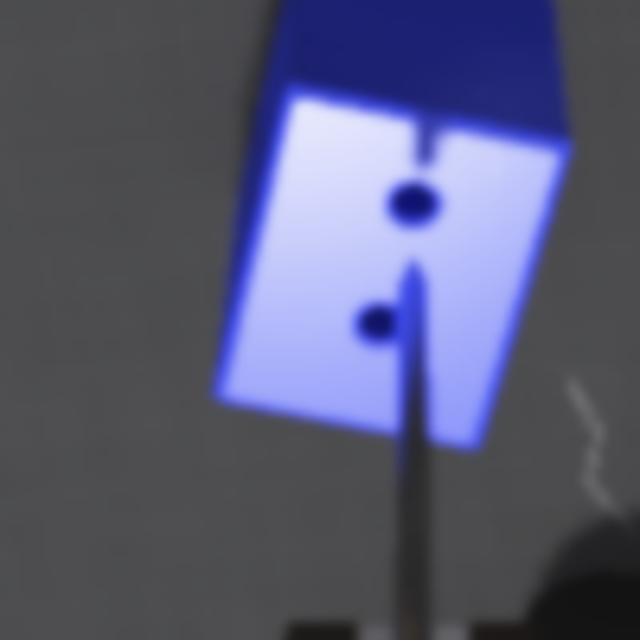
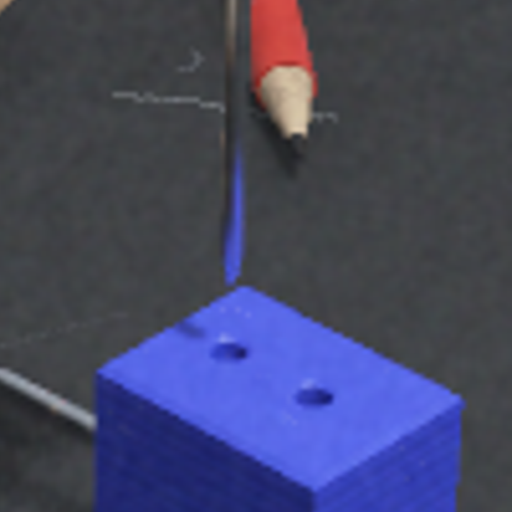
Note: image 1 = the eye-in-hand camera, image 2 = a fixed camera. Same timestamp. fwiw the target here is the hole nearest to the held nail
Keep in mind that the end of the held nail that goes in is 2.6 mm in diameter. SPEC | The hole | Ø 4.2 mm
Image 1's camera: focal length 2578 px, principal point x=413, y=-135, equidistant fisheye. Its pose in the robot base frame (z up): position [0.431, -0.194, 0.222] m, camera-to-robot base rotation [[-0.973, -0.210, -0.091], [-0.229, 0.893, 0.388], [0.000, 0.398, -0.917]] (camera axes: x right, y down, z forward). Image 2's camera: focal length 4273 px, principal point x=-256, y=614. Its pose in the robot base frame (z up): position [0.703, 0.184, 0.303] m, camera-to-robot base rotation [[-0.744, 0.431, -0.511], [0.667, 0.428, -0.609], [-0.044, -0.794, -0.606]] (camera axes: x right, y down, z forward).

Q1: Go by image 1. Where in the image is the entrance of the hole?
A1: x=413, y=204
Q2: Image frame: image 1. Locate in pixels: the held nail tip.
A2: x=413, y=258
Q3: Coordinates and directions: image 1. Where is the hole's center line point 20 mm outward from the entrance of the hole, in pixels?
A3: x=413, y=335
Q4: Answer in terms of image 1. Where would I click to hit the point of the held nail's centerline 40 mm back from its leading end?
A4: x=413, y=566
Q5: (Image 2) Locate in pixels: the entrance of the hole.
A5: x=228, y=348
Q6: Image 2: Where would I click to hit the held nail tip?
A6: x=230, y=284
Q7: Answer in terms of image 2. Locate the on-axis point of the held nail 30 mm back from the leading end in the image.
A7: x=238, y=47
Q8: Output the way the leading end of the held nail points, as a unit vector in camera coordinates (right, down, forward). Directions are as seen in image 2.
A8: [0.04, 0.79, 0.61]
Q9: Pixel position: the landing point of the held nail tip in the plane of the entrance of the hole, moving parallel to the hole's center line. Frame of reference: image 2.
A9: x=228, y=348
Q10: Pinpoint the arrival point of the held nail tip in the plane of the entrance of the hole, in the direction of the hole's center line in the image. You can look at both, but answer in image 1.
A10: x=413, y=204
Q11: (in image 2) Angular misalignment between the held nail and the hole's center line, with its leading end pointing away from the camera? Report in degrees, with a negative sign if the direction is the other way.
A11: 0
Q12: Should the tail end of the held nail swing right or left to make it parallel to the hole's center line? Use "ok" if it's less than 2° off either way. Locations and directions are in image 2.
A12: ok
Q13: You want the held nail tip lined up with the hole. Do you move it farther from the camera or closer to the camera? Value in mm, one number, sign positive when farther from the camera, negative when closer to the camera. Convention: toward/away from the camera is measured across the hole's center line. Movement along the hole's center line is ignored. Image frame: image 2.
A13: 0.0
